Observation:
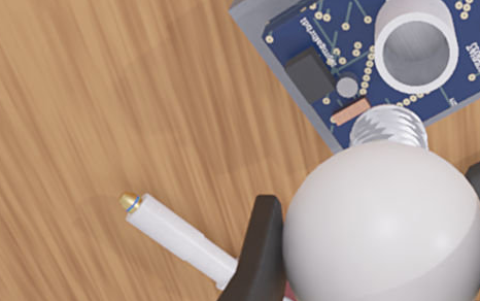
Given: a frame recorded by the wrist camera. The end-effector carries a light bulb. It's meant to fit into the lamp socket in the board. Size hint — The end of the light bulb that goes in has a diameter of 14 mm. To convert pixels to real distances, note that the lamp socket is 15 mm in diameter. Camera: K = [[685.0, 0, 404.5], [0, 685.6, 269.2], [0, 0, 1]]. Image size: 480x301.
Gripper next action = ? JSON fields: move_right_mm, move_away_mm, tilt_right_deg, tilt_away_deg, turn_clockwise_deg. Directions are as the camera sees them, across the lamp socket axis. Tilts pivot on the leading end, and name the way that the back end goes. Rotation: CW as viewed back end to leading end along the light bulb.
{"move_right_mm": 6.2, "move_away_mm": 0.1, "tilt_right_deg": 1, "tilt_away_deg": 0, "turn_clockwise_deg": 0}

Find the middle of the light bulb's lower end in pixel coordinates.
(388, 138)

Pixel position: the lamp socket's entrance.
(416, 54)

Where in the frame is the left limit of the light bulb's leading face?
(351, 139)

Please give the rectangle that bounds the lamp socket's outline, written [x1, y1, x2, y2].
[382, 20, 450, 86]

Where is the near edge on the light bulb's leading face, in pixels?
(386, 103)

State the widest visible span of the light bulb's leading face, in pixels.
75

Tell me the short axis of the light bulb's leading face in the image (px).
67

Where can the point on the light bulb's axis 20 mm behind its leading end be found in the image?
(387, 201)

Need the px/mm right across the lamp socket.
4.5

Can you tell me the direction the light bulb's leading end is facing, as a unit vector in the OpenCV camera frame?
[-0.01, -0.64, 0.77]

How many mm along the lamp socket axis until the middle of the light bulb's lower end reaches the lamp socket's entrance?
37 mm

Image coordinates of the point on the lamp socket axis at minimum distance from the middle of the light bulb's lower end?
(423, 136)

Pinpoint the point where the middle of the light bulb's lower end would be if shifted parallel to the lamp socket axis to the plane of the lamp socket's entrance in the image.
(388, 55)
